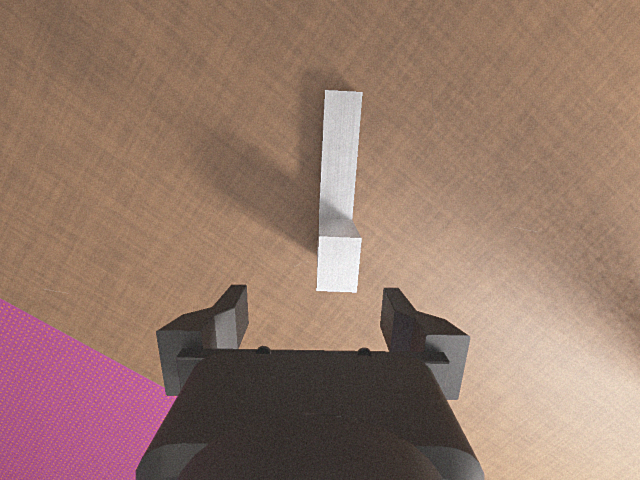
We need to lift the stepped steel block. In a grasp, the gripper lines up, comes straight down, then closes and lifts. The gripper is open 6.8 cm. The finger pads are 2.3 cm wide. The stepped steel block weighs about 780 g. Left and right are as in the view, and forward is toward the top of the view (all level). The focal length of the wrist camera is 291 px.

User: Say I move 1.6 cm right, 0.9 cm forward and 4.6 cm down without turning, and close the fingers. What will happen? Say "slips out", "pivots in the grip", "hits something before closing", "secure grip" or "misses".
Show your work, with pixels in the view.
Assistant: Open fingertips: (288, 257) and (392, 259)
Their height above the table: 6.3 cm
Way in: clear.
The fingers overlap it by 0.4 cm from their tips.
Width at the pads: 2.6 cm
Once gripped, the pads press on it head-on.
Weight: about 780 g
Center of mass: (336, 217), 1.9 cm horizontally from the middle of where it's gripped
The pads can hold that.
Answer: secure grip
